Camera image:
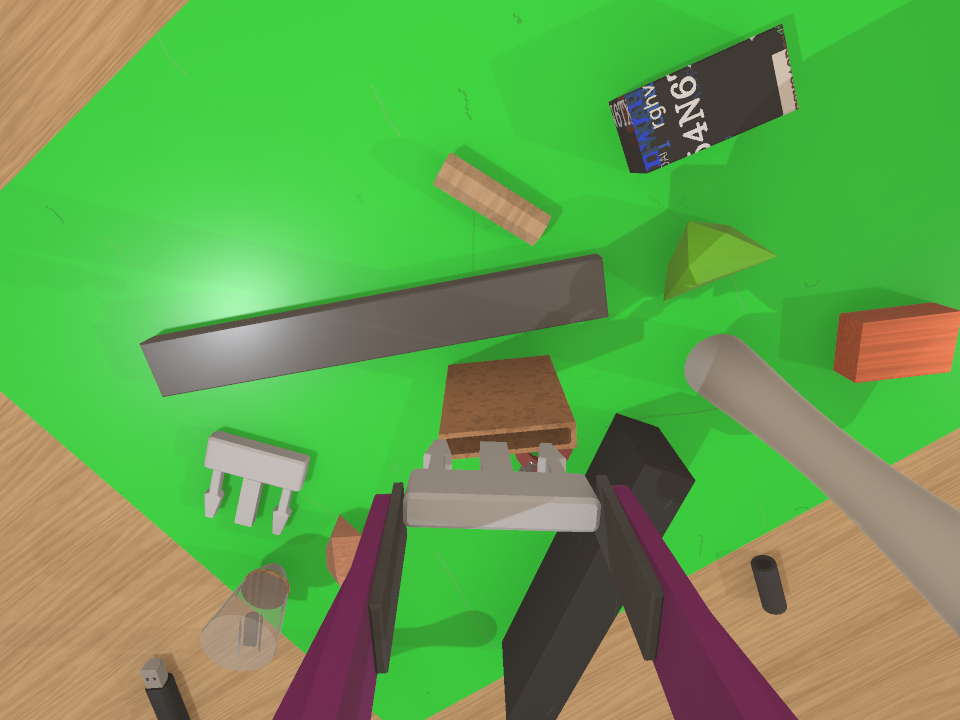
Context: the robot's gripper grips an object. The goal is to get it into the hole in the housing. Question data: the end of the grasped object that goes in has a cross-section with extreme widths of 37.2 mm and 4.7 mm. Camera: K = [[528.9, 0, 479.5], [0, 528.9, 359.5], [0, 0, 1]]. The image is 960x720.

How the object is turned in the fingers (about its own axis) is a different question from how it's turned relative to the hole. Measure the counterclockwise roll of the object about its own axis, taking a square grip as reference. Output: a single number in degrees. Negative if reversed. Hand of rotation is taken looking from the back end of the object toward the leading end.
-4

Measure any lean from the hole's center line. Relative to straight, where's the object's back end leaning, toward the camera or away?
It's leaning toward the camera.

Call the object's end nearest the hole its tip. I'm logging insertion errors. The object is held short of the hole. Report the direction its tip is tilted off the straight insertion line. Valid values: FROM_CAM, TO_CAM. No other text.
FROM_CAM

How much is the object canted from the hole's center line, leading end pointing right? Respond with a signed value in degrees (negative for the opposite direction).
-2

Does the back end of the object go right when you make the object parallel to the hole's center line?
No

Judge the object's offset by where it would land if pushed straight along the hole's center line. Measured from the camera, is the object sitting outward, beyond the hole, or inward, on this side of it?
Inward

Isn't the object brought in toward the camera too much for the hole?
Yes

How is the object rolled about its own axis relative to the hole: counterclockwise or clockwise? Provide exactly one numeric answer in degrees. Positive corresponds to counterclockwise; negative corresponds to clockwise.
-8

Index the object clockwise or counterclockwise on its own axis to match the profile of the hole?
Counterclockwise
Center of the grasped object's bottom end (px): [492, 449]
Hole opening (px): [508, 441]
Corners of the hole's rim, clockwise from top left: [444, 439], [570, 427], [571, 443], [446, 455]
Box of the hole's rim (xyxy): [444, 427, 571, 455]
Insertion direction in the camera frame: [-0.01, -0.35, 0.94]
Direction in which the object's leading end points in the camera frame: [-0.02, -0.17, 0.99]
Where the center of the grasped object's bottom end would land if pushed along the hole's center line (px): [491, 431]
